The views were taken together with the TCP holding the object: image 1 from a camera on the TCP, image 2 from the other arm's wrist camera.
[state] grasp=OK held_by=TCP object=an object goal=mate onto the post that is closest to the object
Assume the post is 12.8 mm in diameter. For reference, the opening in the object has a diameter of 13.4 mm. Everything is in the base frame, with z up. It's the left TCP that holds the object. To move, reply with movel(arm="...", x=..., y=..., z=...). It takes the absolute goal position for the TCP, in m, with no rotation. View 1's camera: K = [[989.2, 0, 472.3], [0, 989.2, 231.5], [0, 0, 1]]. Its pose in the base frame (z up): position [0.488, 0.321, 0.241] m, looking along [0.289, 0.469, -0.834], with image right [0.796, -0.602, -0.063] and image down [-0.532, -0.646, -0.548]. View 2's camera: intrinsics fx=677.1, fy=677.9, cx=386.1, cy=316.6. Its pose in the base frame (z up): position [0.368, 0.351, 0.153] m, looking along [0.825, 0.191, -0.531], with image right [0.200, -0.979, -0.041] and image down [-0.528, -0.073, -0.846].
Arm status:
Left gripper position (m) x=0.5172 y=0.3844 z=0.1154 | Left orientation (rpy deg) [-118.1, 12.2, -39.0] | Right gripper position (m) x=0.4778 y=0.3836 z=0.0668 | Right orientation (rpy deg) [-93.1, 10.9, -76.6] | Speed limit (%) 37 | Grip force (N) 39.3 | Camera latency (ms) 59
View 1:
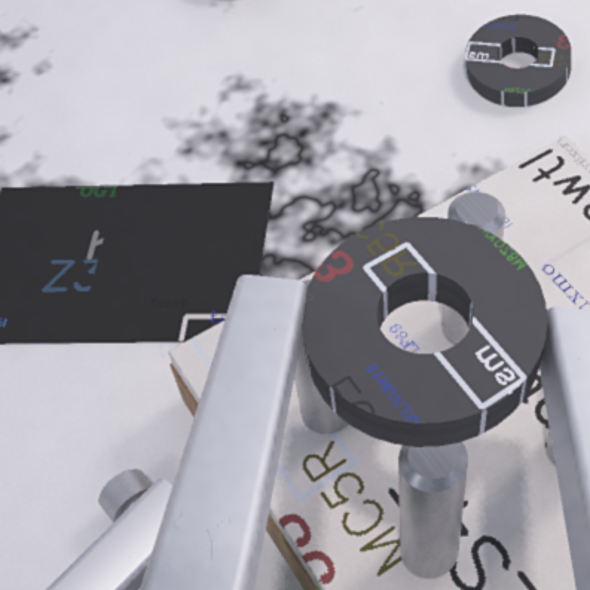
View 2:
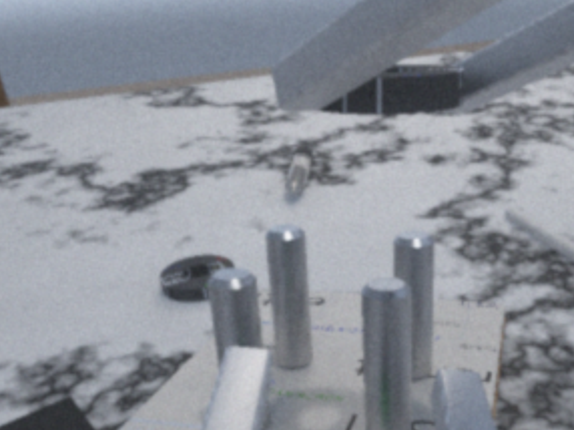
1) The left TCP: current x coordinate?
0.5172

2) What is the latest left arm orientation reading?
[-118.1, 12.2, -39.0]

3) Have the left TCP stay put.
movel(arm="left", x=0.5172, y=0.3844, z=0.1154)
